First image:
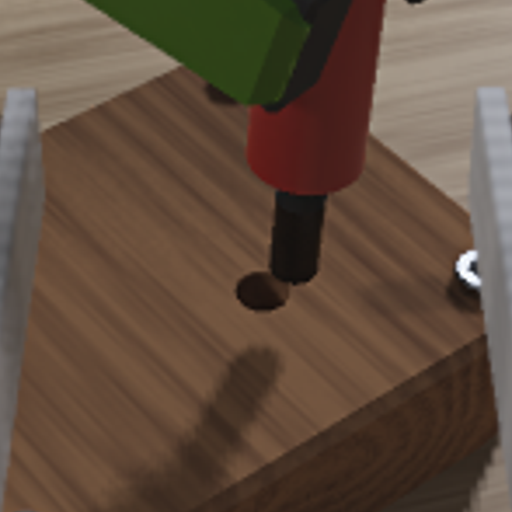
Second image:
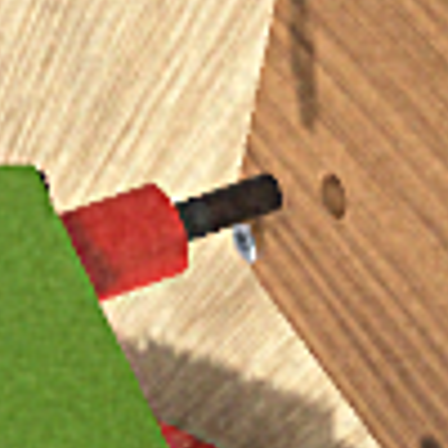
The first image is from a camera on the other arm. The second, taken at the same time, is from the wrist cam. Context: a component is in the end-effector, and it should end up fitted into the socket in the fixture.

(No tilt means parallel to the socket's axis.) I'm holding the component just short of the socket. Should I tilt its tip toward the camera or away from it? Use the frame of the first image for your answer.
Away from the camera.
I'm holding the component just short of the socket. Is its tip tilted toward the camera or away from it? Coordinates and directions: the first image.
Toward the camera.
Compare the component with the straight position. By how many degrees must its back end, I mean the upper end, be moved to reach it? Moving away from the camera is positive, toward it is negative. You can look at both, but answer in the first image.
-3°
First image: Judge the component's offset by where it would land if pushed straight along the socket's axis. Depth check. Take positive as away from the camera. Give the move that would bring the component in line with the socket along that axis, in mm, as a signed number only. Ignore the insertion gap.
+1.7
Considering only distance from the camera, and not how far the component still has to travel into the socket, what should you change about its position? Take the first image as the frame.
Move it farther from the camera
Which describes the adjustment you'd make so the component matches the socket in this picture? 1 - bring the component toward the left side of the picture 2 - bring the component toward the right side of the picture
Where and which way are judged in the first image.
1
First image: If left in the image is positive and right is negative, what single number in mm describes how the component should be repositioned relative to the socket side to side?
+2.3 mm
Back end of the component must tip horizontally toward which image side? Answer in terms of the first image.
Left
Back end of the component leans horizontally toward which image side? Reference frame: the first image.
Right
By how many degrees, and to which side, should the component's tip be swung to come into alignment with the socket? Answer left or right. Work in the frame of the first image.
2 degrees, right
